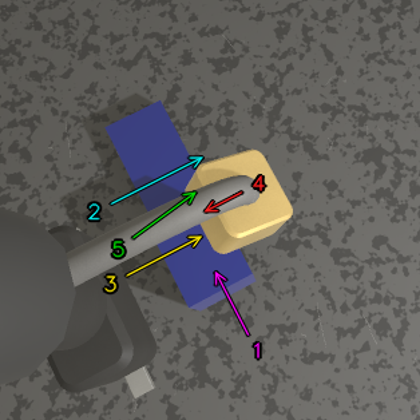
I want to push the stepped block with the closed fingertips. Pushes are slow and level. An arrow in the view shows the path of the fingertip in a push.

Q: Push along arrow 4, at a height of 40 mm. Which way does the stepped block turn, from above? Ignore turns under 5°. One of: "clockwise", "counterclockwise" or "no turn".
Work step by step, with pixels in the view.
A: The push goes from (241, 192) to (205, 210).
In the view, it goes mostly left.
The center of mass is at (190, 226). Projected to the push's height, it's at (185, 220).
The push's line passes through the center of mass.
Pushing left, through the center of mass, slides it with almost no turn.
Answer: no turn
